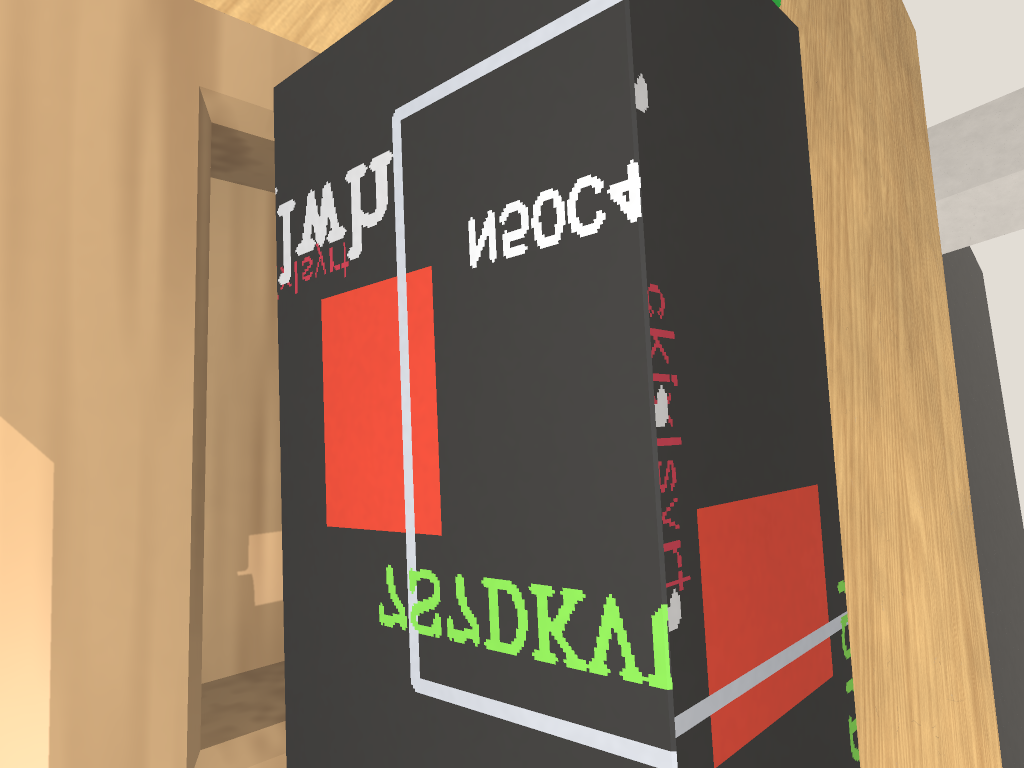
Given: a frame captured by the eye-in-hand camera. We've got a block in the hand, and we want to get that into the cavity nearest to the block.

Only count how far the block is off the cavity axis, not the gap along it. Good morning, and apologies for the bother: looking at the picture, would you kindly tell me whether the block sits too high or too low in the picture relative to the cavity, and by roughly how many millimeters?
Too high, by 1.2 mm

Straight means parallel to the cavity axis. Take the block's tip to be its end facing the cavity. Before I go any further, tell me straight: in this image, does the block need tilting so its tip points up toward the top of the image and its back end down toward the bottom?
Yes

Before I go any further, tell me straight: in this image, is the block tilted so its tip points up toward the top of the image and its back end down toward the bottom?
No
